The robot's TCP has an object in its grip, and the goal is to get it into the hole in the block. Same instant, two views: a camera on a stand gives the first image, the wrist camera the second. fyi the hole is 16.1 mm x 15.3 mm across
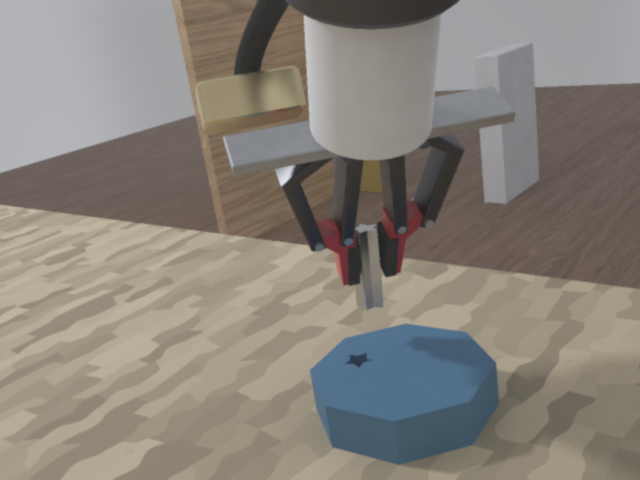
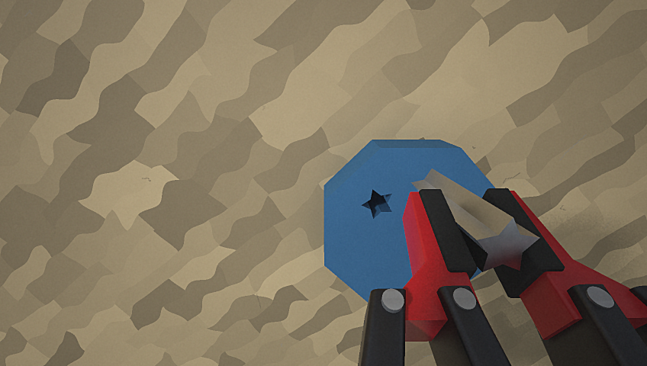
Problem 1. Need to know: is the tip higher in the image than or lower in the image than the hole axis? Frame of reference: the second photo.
Higher

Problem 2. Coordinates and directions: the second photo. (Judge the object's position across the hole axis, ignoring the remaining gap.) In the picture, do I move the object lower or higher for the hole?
Move it lower in the picture.

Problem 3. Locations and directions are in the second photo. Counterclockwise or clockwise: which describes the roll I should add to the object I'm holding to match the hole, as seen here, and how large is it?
Counterclockwise, 22°.

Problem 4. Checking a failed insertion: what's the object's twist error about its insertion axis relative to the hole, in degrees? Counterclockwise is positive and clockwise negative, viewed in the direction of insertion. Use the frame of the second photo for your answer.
-22°

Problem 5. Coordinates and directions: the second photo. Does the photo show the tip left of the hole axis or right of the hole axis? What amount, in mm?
Right, 15.1 mm

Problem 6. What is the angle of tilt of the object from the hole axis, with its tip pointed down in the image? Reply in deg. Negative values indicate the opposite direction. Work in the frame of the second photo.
0

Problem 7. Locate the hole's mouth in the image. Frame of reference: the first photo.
(358, 359)

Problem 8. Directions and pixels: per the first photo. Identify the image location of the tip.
(371, 304)

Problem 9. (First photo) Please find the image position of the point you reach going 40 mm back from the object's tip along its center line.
(365, 236)

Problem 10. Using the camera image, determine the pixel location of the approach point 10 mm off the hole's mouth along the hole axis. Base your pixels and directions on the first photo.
(356, 343)

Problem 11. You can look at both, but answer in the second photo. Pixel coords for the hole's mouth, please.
(378, 204)

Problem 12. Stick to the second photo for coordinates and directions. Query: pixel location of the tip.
(429, 188)

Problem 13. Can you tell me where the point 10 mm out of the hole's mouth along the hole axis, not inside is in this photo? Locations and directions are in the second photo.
(382, 212)

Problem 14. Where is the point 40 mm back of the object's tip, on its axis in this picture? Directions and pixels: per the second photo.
(493, 238)

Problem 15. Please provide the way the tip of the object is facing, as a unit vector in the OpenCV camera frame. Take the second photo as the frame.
[-0.05, -0.31, 0.95]

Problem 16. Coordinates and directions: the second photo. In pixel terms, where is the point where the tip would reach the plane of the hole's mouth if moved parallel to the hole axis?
(411, 172)

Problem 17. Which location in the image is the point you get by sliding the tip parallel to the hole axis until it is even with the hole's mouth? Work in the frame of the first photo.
(376, 340)
